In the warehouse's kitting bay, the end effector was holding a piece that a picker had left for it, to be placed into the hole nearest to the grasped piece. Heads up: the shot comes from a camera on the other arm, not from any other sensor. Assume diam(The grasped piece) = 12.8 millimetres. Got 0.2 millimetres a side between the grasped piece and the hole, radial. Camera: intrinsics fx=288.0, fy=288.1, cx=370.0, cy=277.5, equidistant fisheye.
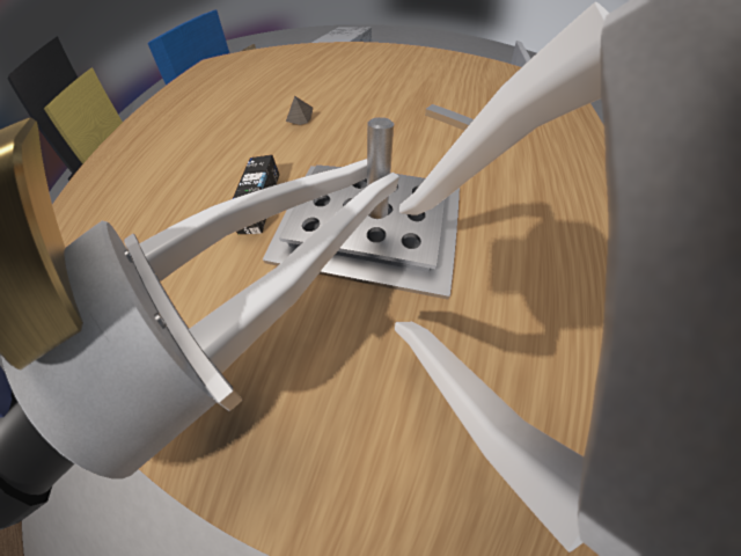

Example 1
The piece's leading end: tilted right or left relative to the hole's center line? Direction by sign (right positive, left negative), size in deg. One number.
-3

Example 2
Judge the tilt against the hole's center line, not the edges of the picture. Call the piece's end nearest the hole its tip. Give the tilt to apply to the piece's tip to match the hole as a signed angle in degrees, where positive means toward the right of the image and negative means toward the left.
+3°

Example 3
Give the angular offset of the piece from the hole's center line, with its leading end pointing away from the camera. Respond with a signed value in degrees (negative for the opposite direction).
-7

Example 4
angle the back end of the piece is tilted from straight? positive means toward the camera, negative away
-7°
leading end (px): (377, 213)
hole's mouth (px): (376, 234)
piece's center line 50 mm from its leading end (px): (380, 139)
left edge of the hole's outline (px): (366, 235)
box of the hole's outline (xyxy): [366, 226, 386, 242]
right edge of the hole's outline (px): (386, 234)
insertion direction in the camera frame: [0.04, 0.47, 0.88]
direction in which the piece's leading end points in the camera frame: [-0.01, 0.58, 0.81]
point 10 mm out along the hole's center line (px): (375, 225)
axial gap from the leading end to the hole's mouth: 19.9 mm
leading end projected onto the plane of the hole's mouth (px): (377, 233)
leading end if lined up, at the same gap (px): (375, 215)
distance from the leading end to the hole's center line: 1.6 mm
